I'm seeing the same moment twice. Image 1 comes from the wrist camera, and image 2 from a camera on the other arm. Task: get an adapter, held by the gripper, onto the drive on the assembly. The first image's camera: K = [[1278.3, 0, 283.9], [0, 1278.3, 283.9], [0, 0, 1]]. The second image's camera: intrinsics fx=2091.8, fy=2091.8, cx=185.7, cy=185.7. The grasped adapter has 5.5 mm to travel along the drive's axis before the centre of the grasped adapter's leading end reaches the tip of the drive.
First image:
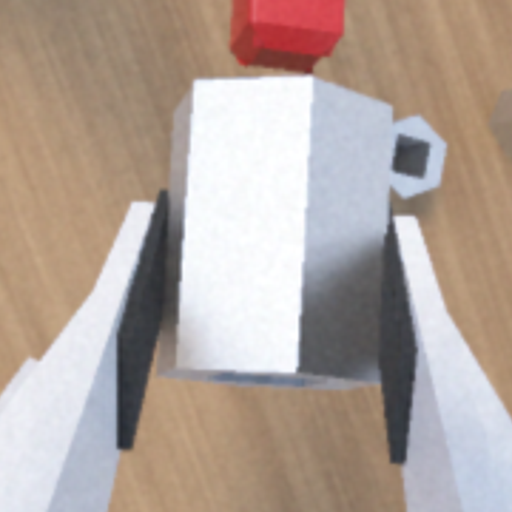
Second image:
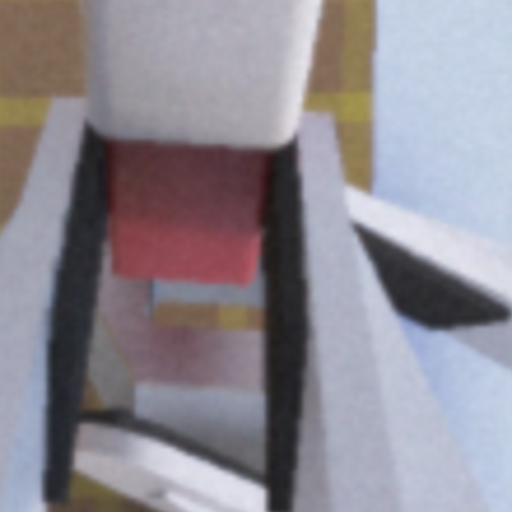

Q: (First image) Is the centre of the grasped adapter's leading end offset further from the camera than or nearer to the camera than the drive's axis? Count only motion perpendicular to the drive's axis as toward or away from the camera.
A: nearer
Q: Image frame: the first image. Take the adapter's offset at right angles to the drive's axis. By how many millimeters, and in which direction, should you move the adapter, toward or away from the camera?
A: 3 mm away from the camera
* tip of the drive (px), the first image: (284, 60)
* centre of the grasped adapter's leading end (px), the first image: (281, 106)
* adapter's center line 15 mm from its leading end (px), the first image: (272, 261)
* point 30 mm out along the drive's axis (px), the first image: (267, 365)
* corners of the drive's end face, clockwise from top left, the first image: (254, 43), (333, 54), (311, 77), (236, 67)
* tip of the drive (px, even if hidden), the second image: (185, 223)
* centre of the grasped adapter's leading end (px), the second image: (221, 261)
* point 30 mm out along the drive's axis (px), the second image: (177, 344)
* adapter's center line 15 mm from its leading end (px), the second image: (214, 322)
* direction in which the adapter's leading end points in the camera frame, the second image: [0.02, -0.35, -0.94]
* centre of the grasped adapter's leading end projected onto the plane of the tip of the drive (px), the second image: (224, 235)
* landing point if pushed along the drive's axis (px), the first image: (284, 51)
